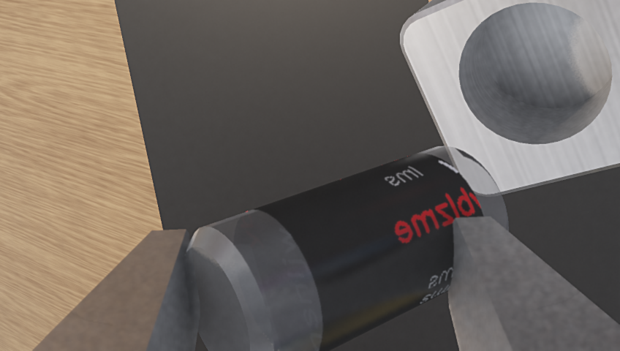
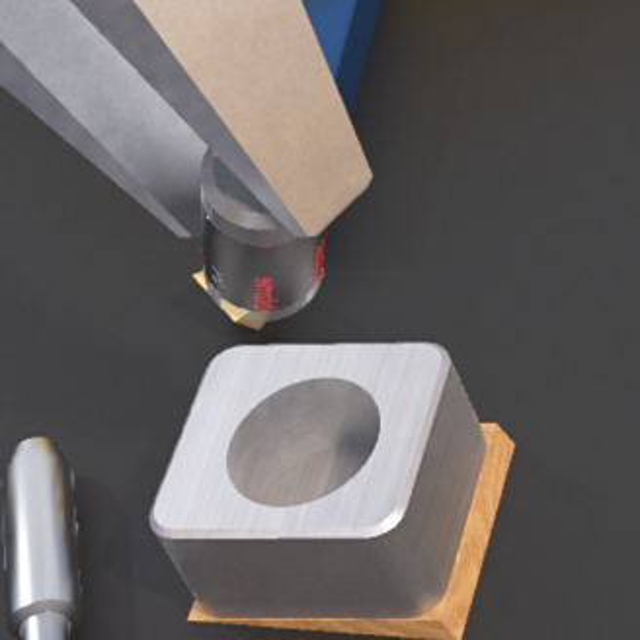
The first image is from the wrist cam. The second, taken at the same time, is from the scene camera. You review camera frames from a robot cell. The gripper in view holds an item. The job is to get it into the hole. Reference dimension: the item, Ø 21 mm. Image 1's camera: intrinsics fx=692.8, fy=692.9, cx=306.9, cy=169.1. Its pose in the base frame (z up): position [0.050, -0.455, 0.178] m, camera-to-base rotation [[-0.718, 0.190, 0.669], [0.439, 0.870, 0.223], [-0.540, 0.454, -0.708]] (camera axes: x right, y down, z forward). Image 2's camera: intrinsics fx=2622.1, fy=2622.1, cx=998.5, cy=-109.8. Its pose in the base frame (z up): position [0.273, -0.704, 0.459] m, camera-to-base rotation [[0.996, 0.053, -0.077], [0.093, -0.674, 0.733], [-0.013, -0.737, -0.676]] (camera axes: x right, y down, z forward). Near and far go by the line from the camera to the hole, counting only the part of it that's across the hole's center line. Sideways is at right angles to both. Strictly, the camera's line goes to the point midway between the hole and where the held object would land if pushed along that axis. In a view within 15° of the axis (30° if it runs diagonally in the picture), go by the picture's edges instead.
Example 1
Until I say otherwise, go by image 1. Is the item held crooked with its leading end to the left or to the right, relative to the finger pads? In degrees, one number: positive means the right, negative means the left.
+54.1
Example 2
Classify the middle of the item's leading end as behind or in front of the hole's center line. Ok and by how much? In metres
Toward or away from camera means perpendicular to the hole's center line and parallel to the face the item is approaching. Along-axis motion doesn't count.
0.0077 m behind
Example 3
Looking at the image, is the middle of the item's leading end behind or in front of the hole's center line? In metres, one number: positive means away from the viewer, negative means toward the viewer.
+0.0077
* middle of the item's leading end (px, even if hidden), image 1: (463, 206)
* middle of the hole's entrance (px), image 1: (531, 76)
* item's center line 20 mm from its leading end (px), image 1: (368, 246)
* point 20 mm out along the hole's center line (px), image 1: (510, 112)
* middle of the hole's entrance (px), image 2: (303, 440)
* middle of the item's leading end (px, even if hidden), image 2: (263, 270)
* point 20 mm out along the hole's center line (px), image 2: (269, 376)
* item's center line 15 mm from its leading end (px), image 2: (264, 238)
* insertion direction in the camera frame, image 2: [0.14, 0.74, 0.66]
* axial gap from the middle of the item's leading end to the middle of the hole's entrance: 0.0432 m
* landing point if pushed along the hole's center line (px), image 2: (337, 415)
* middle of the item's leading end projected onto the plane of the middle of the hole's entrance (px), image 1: (518, 109)
